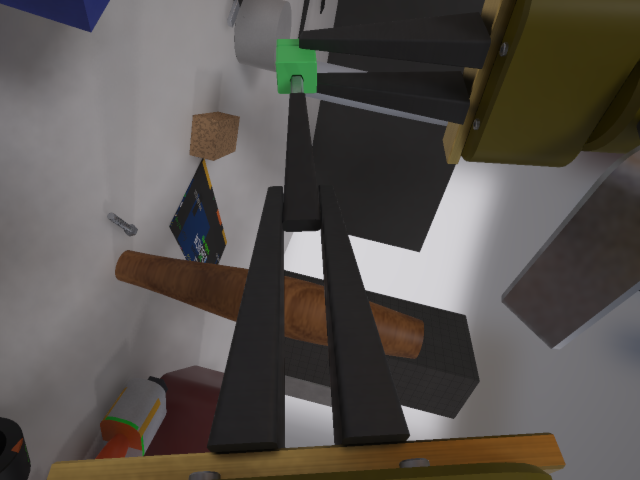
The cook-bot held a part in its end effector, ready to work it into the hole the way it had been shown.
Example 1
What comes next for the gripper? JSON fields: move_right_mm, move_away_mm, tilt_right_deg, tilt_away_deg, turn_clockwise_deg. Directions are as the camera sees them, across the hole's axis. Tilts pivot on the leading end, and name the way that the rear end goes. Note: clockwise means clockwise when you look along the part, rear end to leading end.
{"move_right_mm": 0.0, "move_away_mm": 0.0, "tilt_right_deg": 0, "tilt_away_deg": 0, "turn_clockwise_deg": 0}

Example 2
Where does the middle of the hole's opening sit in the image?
(296, 78)

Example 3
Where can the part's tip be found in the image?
(296, 79)

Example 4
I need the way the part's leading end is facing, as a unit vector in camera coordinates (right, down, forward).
[-0.06, -0.77, 0.64]

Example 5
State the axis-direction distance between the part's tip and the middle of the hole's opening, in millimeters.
0.4 mm

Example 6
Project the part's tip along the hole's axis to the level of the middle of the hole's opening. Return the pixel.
(296, 78)

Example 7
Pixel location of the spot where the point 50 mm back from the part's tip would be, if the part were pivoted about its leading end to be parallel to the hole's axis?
(299, 149)
